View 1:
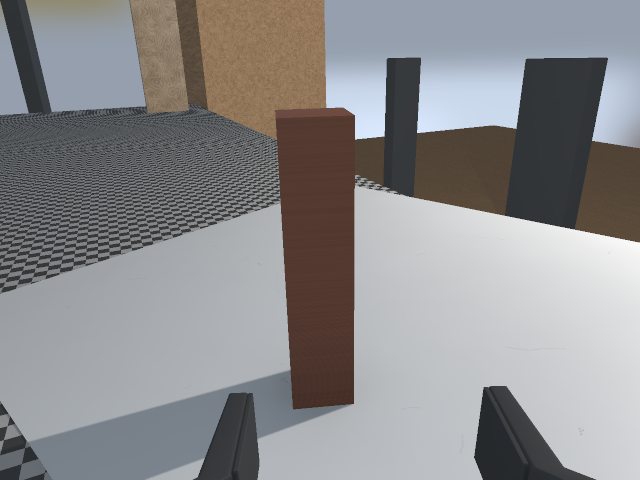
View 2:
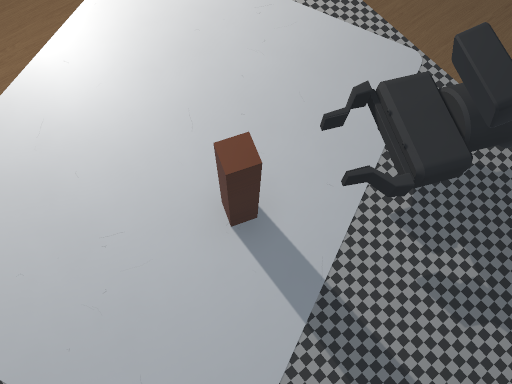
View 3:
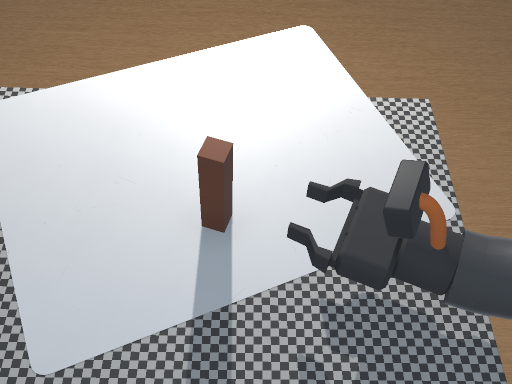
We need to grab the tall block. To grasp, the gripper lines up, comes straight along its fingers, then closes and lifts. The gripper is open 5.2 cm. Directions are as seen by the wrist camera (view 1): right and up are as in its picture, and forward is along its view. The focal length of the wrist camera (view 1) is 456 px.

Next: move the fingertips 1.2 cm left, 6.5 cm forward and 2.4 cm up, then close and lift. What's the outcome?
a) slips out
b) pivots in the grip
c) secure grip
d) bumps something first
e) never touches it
e
